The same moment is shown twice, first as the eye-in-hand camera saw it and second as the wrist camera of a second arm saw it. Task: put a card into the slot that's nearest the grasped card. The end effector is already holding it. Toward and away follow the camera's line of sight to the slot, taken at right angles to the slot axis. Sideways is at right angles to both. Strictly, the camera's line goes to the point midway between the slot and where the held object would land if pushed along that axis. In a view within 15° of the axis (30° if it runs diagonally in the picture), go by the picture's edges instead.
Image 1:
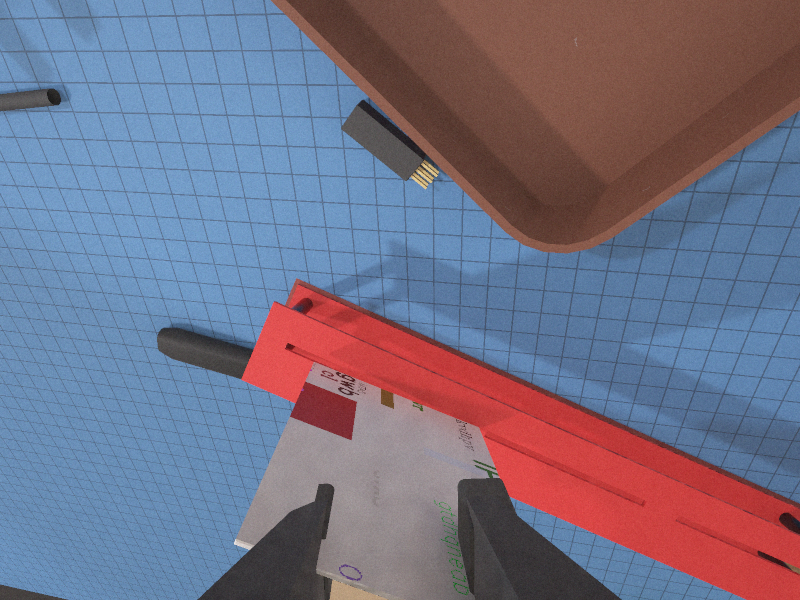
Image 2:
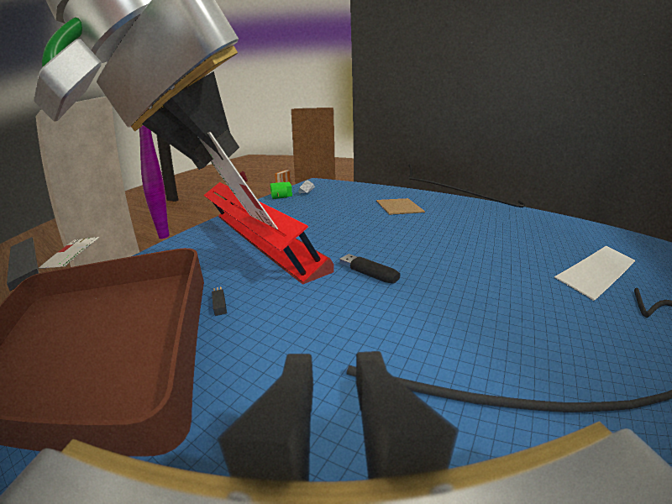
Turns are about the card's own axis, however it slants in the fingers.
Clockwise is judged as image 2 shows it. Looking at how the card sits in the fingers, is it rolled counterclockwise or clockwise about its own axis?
Clockwise
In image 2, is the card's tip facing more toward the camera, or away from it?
Away
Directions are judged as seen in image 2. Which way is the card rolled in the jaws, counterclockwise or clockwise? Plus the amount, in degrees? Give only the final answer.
24° clockwise
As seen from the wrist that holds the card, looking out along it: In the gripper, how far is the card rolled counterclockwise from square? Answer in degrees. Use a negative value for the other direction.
-24
